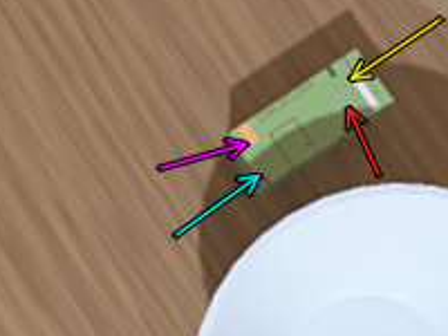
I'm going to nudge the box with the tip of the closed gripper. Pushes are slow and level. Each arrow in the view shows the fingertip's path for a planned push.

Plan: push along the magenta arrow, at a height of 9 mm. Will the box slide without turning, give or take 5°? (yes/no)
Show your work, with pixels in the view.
The push goes from [159, 168] to [245, 144].
In the view, it goes mostly right.
The center of mass is at [306, 125].
The push's line passes through the center of mass.
Pushing right, through the center of mass, slides it with almost no turn.
Answer: yes
